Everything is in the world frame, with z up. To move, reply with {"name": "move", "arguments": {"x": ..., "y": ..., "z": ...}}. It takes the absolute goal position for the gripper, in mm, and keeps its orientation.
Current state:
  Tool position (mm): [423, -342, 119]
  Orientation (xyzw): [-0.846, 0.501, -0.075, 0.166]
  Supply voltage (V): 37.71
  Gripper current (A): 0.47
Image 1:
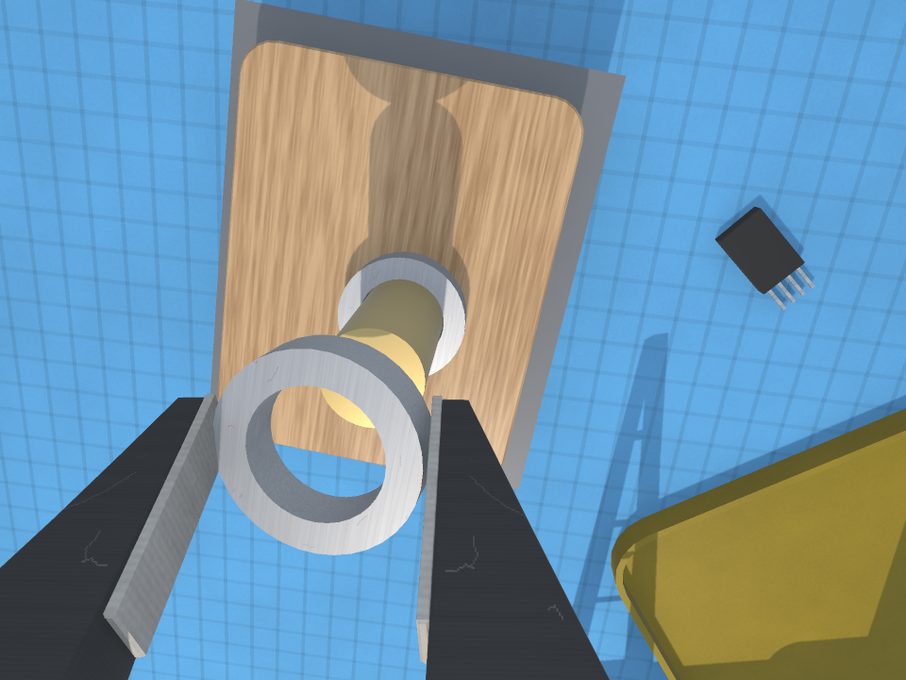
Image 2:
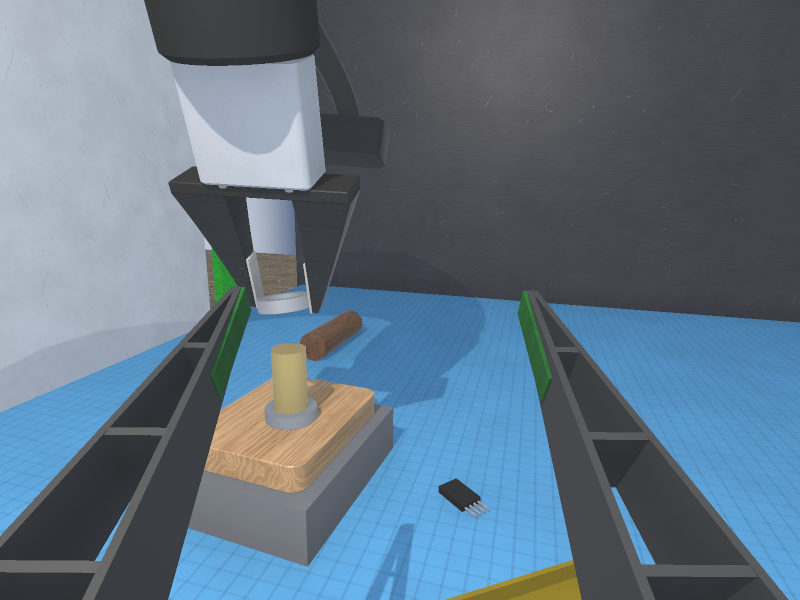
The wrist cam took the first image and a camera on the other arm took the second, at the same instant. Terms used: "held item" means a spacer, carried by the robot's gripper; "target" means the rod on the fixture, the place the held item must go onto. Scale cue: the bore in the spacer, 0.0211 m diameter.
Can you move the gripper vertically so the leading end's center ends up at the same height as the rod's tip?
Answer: {"name": "move", "arguments": {"x": 423, "y": -342, "z": 95}}
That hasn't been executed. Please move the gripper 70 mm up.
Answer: {"name": "move", "arguments": {"x": 423, "y": -342, "z": 189}}
